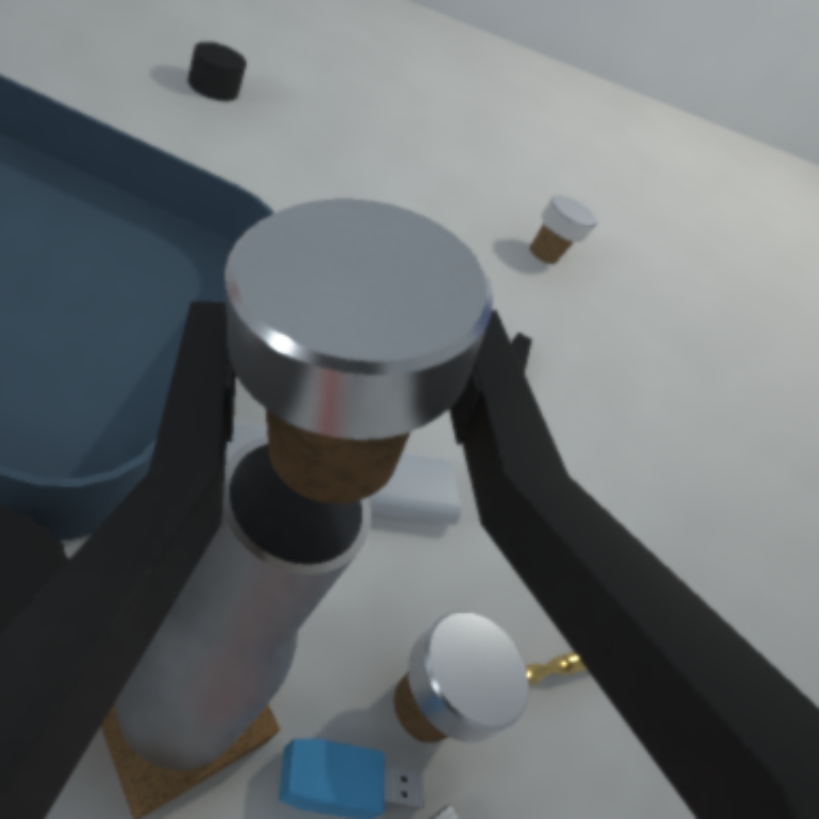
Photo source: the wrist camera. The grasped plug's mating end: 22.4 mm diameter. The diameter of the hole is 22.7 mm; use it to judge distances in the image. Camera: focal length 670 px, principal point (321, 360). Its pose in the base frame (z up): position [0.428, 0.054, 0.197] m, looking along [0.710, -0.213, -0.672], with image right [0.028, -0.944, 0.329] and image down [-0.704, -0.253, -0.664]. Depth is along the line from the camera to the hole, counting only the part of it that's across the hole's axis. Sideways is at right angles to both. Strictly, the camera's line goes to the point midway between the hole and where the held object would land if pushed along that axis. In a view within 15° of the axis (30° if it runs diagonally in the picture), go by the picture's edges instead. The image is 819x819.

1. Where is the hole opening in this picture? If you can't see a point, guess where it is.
(297, 499)
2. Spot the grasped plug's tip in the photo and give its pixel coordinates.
(333, 446)
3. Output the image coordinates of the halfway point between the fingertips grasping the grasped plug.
(342, 334)
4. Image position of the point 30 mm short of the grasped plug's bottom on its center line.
(356, 299)
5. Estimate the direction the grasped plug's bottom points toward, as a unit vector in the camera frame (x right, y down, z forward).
[-0.08, 0.69, 0.72]
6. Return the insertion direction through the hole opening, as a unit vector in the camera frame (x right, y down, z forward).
[-0.33, 0.66, 0.67]
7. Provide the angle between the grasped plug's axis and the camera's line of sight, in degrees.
37°
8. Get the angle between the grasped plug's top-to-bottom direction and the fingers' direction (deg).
90°
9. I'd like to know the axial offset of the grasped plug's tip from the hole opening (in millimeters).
12.0 mm
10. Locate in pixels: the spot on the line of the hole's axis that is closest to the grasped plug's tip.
(321, 457)
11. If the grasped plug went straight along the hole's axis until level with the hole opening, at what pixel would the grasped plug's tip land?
(309, 488)
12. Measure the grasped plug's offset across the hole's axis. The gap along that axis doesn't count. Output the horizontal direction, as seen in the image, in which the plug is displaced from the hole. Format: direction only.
right
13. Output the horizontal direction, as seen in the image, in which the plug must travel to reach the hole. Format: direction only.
left
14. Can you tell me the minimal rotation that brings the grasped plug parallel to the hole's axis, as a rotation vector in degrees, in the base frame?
[15, 2, 0]
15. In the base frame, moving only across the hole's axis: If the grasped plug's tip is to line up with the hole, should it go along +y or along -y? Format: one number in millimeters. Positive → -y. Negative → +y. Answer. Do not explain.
-1.8
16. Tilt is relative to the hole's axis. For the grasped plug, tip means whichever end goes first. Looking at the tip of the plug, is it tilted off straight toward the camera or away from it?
Away
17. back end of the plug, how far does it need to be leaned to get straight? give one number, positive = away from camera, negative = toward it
+7°
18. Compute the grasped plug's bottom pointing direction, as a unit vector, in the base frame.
[0.03, -0.25, -0.97]
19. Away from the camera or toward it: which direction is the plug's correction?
Toward the camera.
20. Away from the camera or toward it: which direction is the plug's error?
Away from the camera.
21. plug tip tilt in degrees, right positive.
13
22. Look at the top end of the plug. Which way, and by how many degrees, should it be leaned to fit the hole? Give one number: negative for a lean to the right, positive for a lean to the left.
-13°
